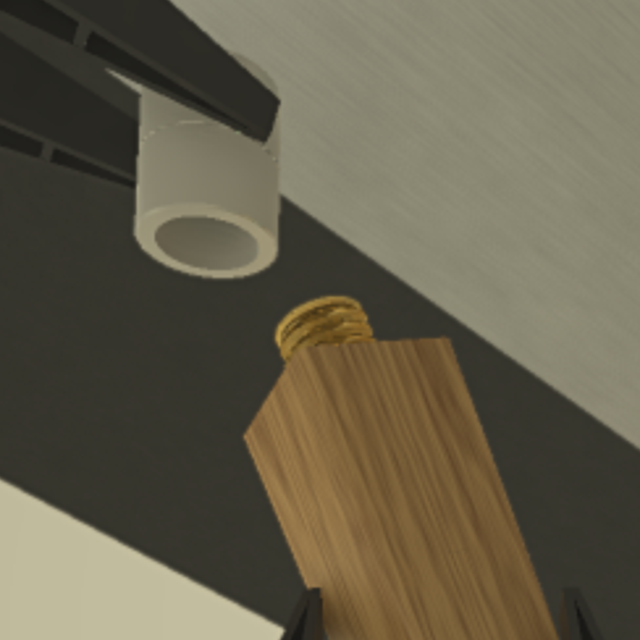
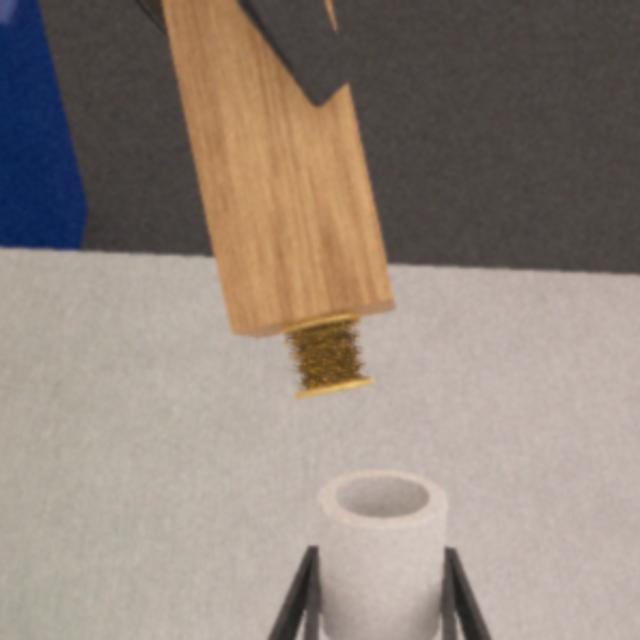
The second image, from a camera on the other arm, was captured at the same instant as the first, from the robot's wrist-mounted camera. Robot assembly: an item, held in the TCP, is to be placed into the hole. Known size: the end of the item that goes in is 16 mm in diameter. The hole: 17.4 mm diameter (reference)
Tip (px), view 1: (318, 322)
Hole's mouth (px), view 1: (207, 244)
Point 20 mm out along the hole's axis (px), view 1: (203, 355)
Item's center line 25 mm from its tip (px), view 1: (369, 453)
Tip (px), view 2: (334, 391)
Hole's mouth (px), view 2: (382, 495)
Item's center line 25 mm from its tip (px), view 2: (305, 253)
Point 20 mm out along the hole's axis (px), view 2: (383, 388)
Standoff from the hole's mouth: 14 mm
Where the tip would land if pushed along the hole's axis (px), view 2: (336, 458)
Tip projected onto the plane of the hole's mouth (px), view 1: (319, 246)
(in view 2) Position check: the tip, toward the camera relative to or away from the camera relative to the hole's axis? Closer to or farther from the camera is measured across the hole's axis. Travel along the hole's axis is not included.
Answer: Away
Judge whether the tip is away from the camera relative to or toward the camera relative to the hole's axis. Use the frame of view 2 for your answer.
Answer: Away
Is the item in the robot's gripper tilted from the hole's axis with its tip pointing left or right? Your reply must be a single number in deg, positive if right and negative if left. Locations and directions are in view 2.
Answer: 12
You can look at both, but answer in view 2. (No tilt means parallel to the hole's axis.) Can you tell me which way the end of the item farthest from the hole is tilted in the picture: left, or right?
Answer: Left
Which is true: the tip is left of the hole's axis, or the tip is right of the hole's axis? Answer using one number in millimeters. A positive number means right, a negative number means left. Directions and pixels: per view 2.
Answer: -9
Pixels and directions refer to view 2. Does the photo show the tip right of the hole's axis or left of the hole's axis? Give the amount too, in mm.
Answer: Left, 9 mm
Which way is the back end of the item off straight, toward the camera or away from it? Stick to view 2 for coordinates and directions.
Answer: Away from the camera, by 18°.
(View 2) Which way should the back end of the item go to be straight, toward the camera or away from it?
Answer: Toward the camera, by 18°.
